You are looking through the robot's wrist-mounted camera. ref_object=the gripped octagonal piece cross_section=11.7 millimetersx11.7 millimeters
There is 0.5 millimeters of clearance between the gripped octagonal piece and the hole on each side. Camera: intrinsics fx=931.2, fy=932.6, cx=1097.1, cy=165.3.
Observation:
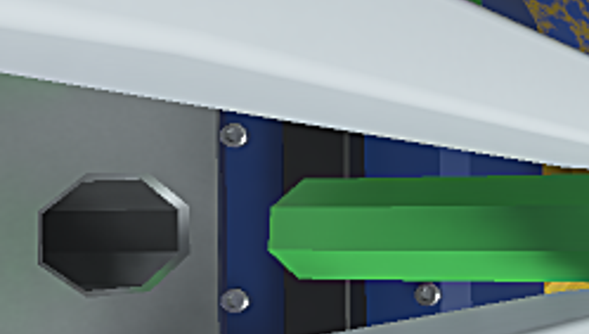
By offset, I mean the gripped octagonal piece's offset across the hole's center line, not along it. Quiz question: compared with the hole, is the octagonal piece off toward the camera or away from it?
Away from it
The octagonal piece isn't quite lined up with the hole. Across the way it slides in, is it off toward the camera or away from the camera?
away
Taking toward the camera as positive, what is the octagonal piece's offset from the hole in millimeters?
-8.0 mm
